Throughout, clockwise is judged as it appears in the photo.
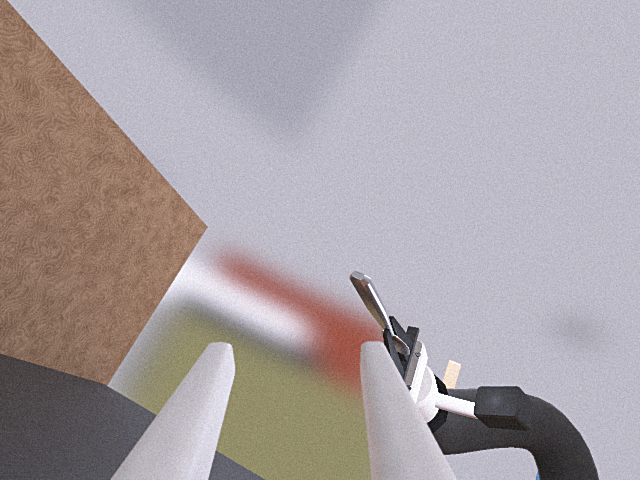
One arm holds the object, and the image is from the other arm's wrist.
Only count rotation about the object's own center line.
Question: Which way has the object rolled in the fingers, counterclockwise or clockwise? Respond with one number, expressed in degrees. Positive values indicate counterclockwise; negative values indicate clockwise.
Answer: -16
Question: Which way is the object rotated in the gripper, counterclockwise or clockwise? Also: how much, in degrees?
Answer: Clockwise, 16°
